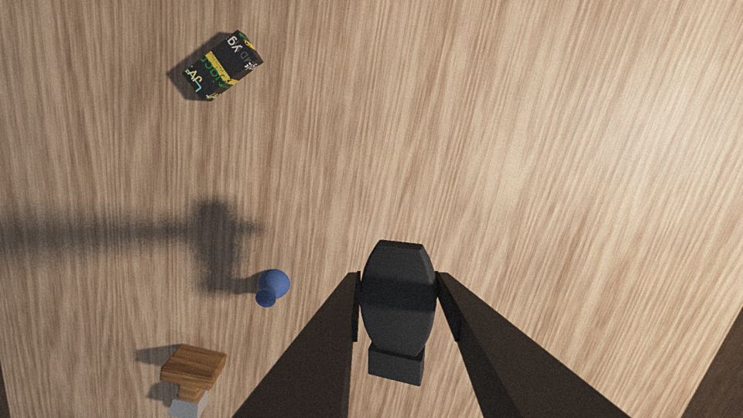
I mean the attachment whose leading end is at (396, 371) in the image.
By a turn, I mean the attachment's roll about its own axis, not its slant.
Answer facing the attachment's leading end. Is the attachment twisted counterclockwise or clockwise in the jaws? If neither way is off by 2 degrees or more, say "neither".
counterclockwise
